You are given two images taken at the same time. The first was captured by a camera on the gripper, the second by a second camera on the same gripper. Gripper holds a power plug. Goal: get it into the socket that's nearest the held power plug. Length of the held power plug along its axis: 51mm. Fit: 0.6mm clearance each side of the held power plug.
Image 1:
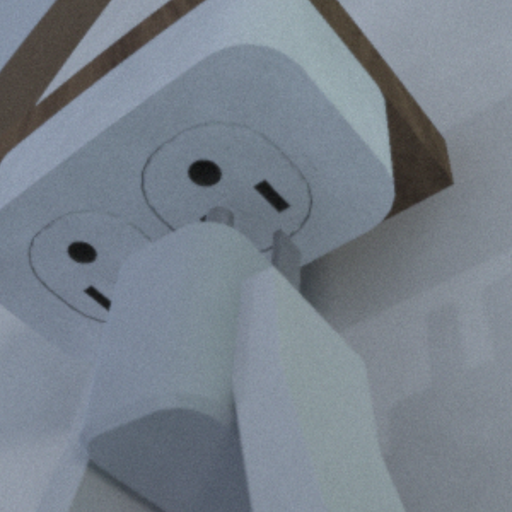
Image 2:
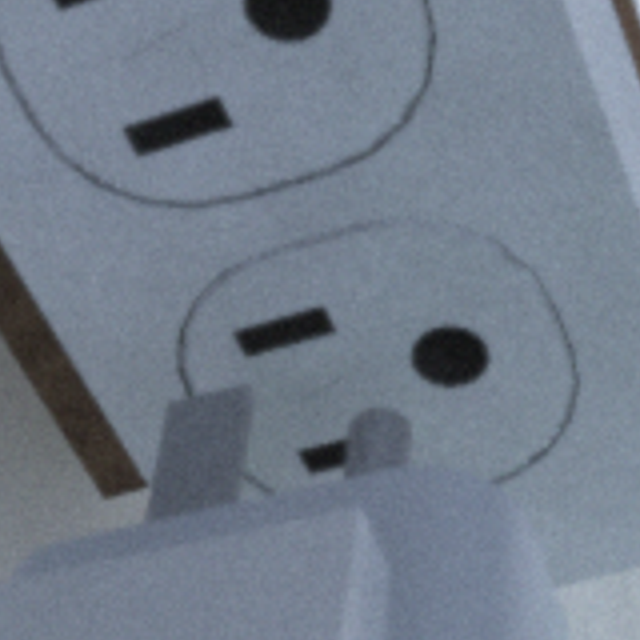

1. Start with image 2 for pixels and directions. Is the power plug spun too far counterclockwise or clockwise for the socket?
Clockwise
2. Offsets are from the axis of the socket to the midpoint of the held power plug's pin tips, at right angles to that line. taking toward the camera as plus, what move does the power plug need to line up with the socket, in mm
+2.1 mm
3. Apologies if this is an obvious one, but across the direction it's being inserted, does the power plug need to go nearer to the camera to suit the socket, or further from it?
nearer
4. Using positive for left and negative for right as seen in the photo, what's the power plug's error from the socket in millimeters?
+4.9 mm
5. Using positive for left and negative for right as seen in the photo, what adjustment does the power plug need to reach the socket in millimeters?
-4.9 mm
